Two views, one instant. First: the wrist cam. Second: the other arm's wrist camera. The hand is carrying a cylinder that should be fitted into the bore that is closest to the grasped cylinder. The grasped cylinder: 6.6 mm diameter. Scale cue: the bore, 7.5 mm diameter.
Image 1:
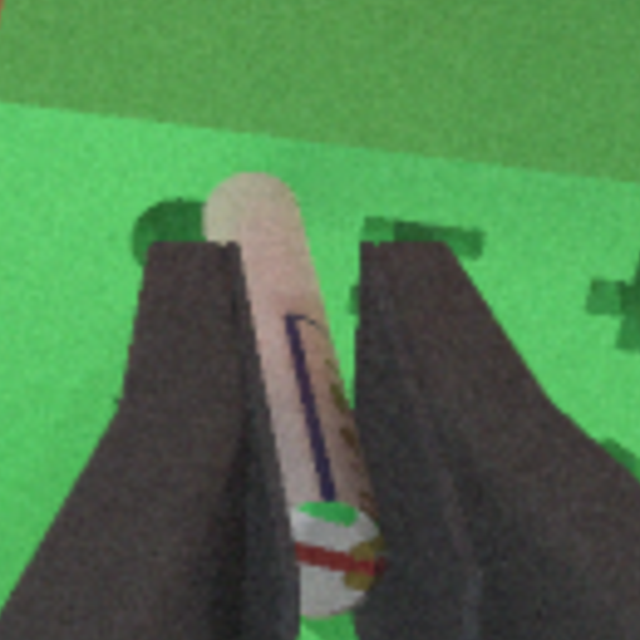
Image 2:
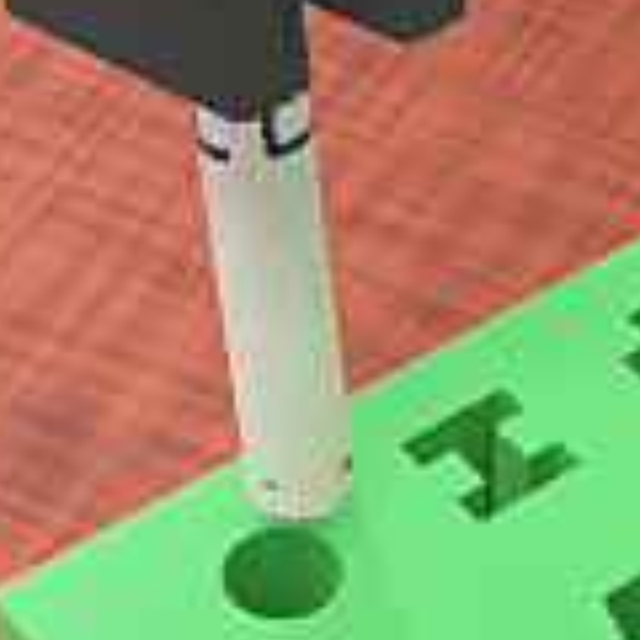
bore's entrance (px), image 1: (182, 243)
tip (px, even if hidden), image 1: (250, 213)
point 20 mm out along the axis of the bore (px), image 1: (165, 417)
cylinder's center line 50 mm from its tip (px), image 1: (321, 560)
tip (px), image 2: (303, 496)
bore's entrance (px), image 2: (282, 573)
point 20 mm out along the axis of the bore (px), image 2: (268, 345)
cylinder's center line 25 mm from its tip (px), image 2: (255, 144)
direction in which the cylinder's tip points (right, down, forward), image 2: [0.03, 0.80, 0.60]
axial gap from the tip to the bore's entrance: 0.0008 m
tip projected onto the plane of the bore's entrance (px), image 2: (303, 505)
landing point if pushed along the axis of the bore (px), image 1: (251, 207)
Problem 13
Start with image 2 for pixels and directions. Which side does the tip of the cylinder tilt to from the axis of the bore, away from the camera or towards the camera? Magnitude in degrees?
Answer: towards, 13°
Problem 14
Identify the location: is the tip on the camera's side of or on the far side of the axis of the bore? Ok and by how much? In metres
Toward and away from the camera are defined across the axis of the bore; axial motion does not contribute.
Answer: far side, 0.0055 m
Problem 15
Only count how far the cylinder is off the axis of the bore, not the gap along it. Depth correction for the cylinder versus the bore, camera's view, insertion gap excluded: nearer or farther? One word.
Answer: nearer
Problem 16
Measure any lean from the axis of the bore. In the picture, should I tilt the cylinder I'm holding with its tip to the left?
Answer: Yes
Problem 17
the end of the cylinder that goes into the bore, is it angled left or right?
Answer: right
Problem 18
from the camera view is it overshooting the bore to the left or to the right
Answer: to the right
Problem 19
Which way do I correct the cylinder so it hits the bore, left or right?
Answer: left
